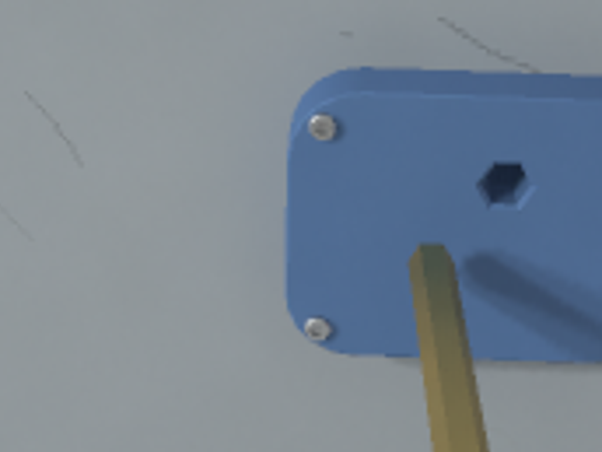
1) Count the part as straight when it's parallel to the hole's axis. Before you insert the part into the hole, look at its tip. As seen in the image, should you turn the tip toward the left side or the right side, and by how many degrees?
The right side, 2 degrees

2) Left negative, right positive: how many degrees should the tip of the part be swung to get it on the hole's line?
2°

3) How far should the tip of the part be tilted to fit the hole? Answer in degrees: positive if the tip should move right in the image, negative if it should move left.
+2°

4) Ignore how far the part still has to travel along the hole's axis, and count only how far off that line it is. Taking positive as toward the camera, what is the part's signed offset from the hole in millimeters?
-8 mm

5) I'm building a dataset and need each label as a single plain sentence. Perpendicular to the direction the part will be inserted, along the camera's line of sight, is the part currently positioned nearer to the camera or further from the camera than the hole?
It is positioned further from the camera.

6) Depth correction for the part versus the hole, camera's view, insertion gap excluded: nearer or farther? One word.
nearer

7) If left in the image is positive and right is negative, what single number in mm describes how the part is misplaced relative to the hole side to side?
+13 mm
